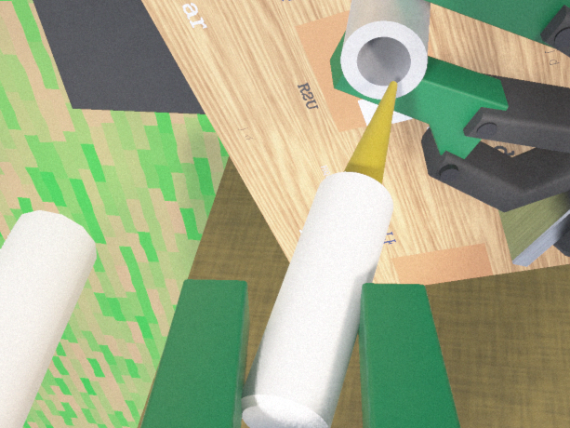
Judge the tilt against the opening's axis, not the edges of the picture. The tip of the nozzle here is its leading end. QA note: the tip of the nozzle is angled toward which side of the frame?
Right
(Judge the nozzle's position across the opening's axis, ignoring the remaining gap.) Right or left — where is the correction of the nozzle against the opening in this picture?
Left
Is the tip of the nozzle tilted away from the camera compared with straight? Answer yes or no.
no
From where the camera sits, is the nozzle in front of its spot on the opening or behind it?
behind
